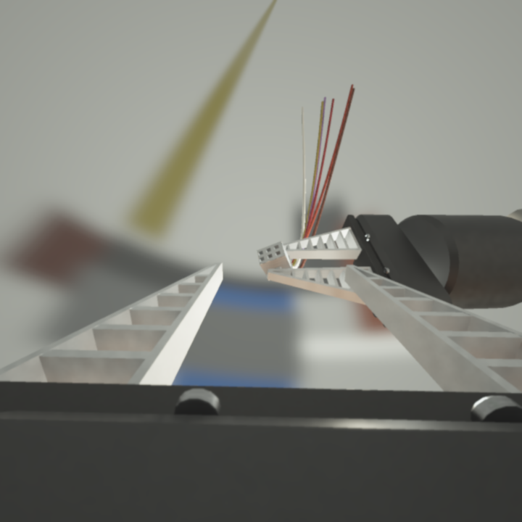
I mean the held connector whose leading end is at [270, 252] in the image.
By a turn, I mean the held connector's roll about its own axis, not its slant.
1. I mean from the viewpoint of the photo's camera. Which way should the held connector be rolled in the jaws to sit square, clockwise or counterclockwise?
clockwise
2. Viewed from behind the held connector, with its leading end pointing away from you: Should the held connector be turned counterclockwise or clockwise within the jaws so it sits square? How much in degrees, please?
5° counterclockwise
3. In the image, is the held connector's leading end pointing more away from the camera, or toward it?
toward
